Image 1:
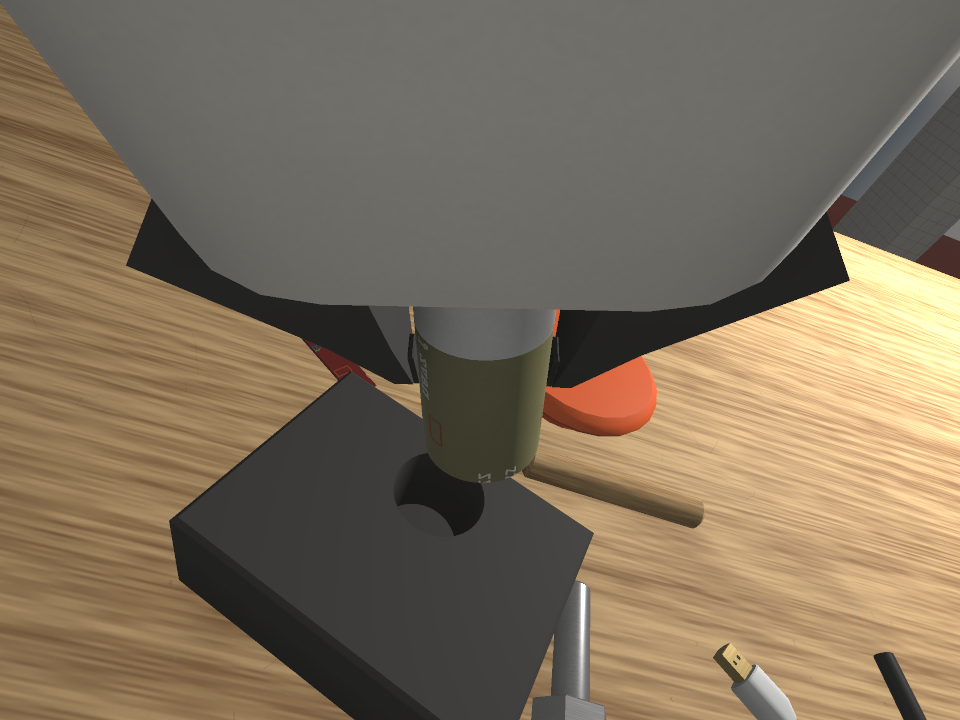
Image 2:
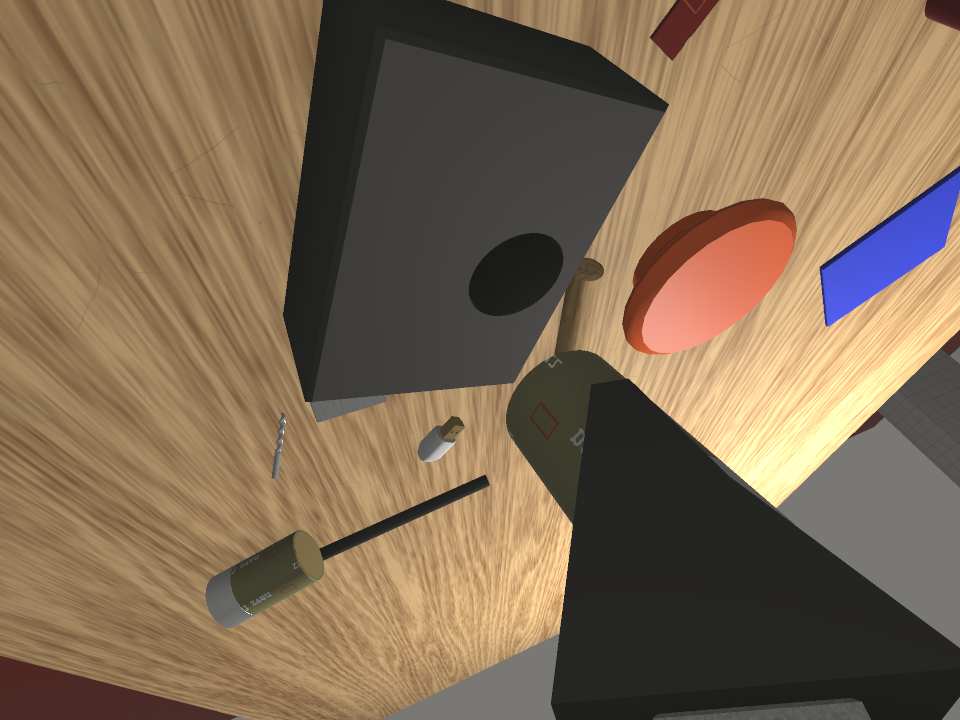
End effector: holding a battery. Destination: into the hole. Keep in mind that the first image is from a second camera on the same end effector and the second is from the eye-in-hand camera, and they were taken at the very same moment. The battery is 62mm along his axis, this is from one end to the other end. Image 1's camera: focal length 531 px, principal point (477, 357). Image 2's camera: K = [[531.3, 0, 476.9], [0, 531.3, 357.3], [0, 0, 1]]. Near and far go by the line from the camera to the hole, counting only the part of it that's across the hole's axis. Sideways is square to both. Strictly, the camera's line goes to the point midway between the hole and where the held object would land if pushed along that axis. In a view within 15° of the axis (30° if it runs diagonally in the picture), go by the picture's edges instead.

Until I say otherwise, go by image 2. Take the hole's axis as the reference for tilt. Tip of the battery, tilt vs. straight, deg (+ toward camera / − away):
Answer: -15°
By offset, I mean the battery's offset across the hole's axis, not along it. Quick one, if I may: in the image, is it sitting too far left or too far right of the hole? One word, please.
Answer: left
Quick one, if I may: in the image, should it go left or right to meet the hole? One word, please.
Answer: right
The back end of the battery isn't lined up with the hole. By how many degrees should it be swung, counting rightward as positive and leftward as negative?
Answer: -8°
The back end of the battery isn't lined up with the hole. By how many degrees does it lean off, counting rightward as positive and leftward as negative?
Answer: +8°
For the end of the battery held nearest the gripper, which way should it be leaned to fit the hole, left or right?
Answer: left
